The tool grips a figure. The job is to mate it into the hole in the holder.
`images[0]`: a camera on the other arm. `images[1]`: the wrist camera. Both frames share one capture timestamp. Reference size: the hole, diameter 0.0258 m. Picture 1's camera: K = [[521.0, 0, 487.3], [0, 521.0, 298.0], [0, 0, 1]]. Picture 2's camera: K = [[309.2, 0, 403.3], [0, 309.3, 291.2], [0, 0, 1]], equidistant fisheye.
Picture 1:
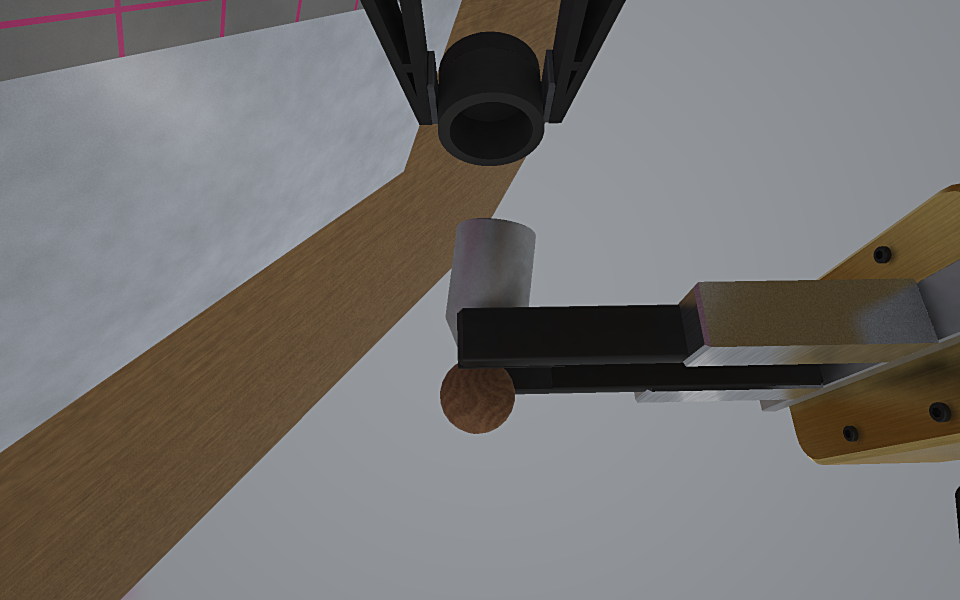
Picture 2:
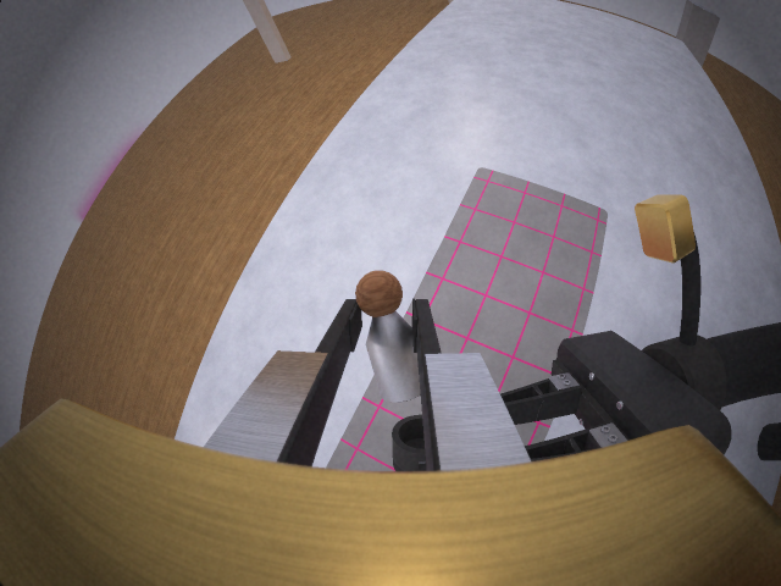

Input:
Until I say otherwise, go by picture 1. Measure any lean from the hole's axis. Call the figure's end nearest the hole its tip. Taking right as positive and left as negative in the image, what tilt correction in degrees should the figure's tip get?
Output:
-8°
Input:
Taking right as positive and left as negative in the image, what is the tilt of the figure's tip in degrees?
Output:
8°
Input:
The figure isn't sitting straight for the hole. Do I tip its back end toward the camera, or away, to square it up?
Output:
Toward
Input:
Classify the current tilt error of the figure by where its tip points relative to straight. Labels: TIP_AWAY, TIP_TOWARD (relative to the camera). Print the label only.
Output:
TIP_TOWARD
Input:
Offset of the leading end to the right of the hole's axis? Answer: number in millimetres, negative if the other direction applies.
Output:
0.6
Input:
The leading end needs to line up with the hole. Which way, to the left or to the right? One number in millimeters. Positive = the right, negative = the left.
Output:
-0.6
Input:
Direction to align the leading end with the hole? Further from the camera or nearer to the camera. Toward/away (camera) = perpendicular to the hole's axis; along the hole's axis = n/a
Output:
nearer
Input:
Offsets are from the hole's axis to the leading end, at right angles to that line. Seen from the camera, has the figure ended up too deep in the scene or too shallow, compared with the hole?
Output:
Too deep
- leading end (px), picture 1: (496, 230)
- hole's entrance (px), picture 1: (491, 132)
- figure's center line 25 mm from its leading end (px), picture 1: (487, 311)
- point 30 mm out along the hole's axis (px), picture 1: (494, 215)
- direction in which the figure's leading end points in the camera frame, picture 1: [0.11, -0.98, 0.16]
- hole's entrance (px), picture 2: (422, 432)
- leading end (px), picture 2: (404, 390)
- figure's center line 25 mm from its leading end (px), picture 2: (392, 344)
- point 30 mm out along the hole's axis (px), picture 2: (424, 388)
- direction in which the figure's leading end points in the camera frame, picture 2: [0.24, 0.96, 0.13]
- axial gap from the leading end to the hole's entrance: 29.4 mm
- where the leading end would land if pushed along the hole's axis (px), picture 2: (404, 434)
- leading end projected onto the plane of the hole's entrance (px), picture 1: (493, 152)
